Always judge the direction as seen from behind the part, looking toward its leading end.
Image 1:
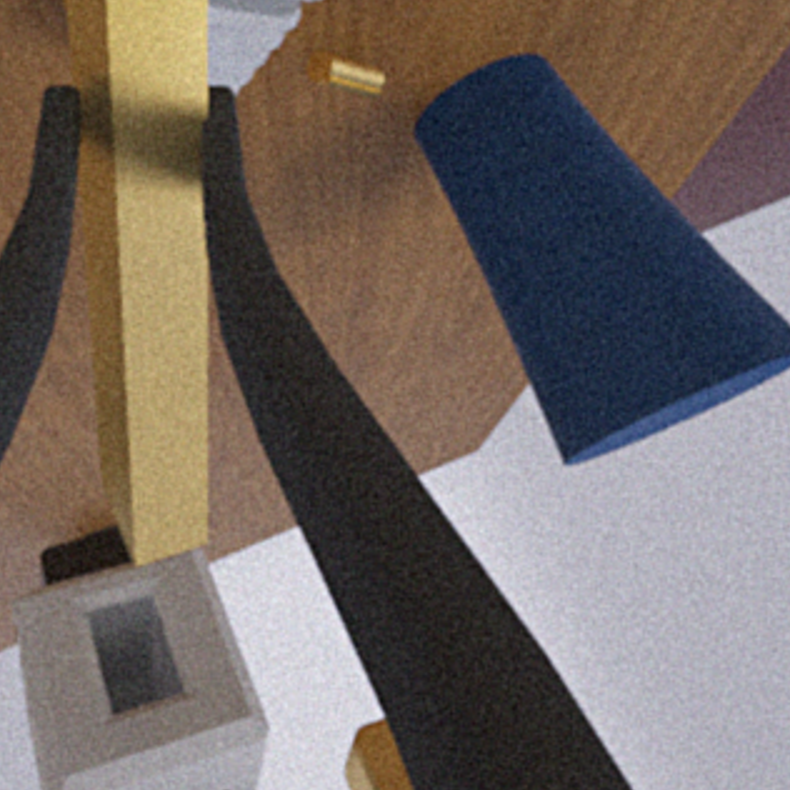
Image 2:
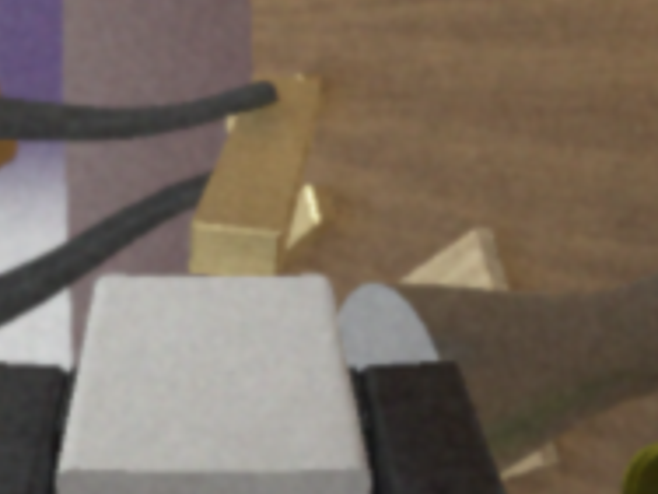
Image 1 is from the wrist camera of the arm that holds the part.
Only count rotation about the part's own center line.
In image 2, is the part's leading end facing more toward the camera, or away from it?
Toward

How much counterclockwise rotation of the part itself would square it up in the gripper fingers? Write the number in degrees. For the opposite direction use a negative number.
-20

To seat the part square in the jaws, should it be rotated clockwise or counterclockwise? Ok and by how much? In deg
Clockwise, 20°
